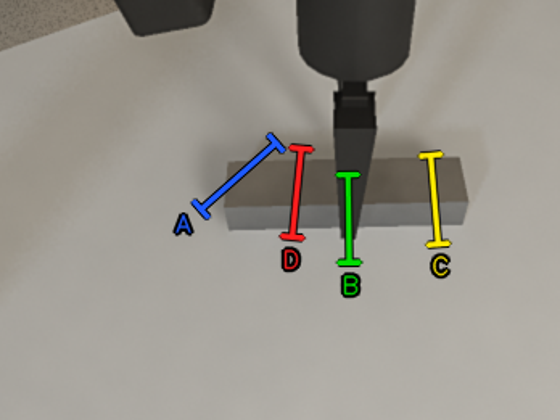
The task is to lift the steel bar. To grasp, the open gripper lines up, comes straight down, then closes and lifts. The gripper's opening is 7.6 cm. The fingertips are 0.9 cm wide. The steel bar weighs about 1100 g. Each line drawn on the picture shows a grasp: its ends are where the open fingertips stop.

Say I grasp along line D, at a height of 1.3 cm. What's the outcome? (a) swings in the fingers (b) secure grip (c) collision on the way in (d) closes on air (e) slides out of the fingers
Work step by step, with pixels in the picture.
Open fingertips: [292, 237] and [301, 148]
Way in: clear.
The fingers overlap it by 1.2 cm from their tips.
Width at the pads: 3.8 cm
Once gripped, the pads press on it head-on.
Weight: about 1100 g
Center of mass: [345, 193], 3.2 cm horizontally from the middle of where it's gripped
That's more twist than the pads can resist.
Answer: a
